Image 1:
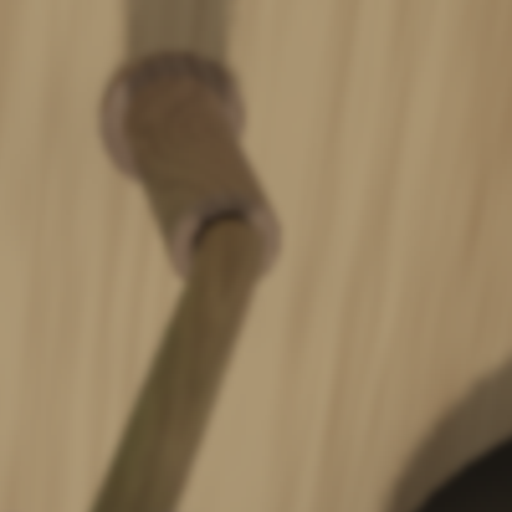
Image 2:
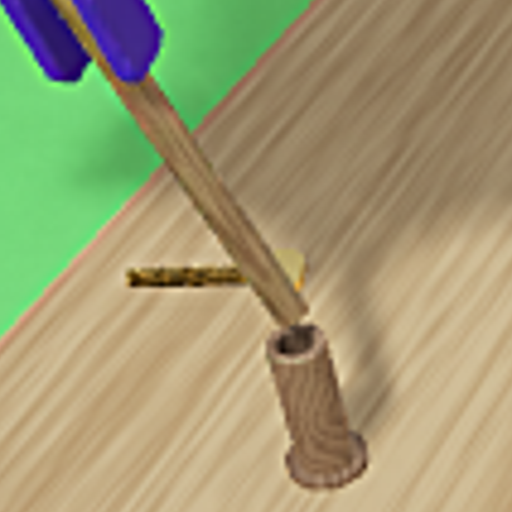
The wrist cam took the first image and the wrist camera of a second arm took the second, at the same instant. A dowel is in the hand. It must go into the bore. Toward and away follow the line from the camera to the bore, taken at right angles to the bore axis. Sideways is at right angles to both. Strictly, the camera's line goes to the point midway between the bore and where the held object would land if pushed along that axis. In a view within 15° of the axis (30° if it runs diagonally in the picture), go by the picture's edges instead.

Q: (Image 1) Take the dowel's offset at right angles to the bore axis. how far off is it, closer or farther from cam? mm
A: closer, 1.5 mm

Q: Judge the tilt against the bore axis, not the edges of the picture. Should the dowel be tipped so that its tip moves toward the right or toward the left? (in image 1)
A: Its tip should move toward the left.

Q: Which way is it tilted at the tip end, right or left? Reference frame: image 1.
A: right

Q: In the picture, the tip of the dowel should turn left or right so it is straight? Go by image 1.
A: left
